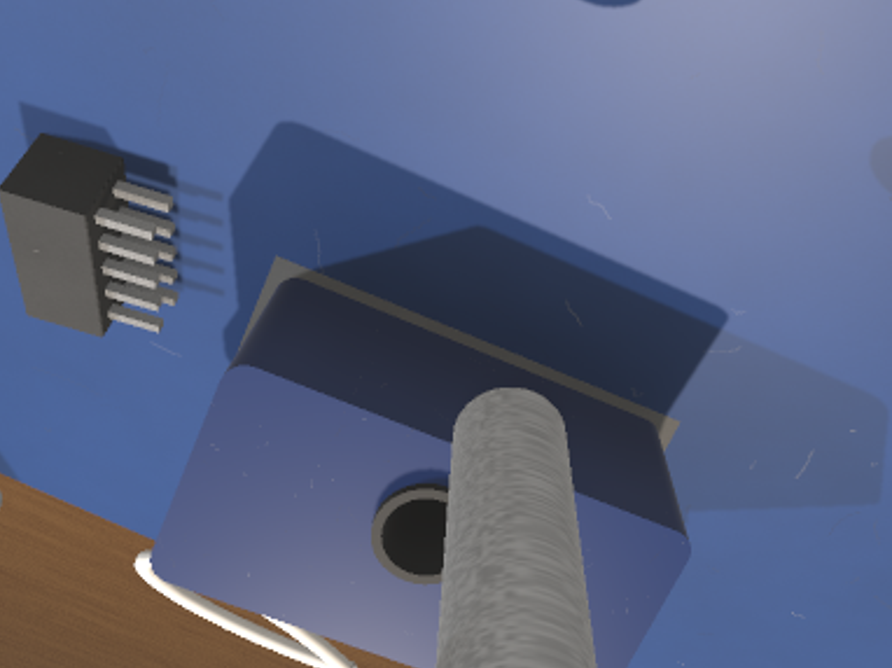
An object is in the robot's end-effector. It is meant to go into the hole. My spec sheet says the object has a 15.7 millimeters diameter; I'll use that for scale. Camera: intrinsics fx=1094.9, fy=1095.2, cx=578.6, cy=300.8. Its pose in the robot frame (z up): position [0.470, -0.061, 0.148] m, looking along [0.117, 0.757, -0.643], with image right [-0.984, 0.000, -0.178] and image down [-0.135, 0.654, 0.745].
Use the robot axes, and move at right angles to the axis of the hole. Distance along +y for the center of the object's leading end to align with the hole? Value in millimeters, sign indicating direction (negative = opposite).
35.3
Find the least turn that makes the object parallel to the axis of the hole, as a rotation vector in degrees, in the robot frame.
[1, 1, 1]
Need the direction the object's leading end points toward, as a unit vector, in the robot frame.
[0.23, 0.47, -0.85]
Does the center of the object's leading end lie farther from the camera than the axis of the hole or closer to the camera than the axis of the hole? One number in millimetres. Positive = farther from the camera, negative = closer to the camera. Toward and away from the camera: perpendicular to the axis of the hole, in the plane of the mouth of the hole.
-42.6
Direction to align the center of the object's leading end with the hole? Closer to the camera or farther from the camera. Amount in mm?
Farther, 42.6 mm
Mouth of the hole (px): (426, 537)
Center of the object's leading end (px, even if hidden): (509, 435)
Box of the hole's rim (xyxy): [381, 498, 470, 575]
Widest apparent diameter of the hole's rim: 90 px
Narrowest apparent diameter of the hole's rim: 77 px
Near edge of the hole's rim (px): (428, 498)
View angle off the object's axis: 28°
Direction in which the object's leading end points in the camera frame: [-0.07, -0.36, 0.93]
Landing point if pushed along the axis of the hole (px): (509, 330)
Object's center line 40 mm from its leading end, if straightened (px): (509, 605)
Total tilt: 1°
